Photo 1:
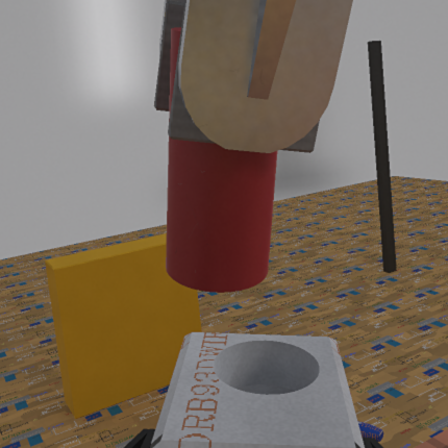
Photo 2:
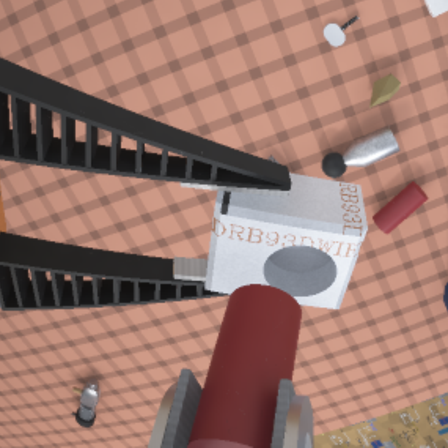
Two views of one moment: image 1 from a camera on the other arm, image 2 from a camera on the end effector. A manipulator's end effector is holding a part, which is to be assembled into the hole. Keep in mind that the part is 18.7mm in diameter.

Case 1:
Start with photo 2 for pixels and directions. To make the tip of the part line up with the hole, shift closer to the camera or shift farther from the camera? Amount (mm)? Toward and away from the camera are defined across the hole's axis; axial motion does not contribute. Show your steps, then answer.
Photo 2: tip at (265, 309), hole at (300, 272)
Photo 1: tip at (217, 266), hole at (266, 365)
Let g be the gap along the axis, d the offset away from photo 2's camera, and s the offset to the right in photo 2
s ≈ -9.4 mm
In photo 2 it looks 9.5 mm out along the axis: 0.71 g + 0.7 d + 0.03 s = 9.5
In photo 1 it looks -9.4 mm across the axis (right is positive): 0.99 d - 0.17 s = -9.4
Solving: g = 24.7 mm, d = -11.1 mm
Answer: Farther, 11.1 mm
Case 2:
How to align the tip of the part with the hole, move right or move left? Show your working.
Tip at (265, 309), hole at (300, 272)
Gap along the axis ≈ 24.9 mm
Pushed straight in, it lands at (268, 243)
Its miss has a component of 32.3 px left
Scale that way ≈ 3.42 px/mm
Offset = 32.3 / 3.42 = 9.4 mm
Answer: Right
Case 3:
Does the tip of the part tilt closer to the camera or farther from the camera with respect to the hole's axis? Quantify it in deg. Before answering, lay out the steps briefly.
Tip at (265, 309)
30 mm back along its center line: (242, 411)
If it were straight, that would be at (261, 411)
The difference has a component of 1.8 px farther from the camera
At about 2.25 px/mm, that's 1.8 / 2.25 = 0.8 mm
Its back end leans asin(0.8 / 30) = 2° that way, so its tip points closer to the camera
Answer: Closer, 2°
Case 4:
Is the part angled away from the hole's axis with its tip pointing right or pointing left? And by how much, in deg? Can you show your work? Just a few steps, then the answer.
Tip at (265, 309)
30 mm back along its center line: (242, 411)
If it were straight, that would be at (261, 411)
The difference has a component of 19.4 px left
At about 4.73 px/mm, that's 19.4 / 4.73 = 4.1 mm
Its back end leans asin(4.1 / 30) = 8° that way, so its tip points right
Answer: Right, 8°
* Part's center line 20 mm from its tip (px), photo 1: (222, 162)
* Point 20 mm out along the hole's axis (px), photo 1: (268, 273)
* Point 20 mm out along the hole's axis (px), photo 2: (301, 323)
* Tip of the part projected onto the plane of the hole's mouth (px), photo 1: (215, 392)
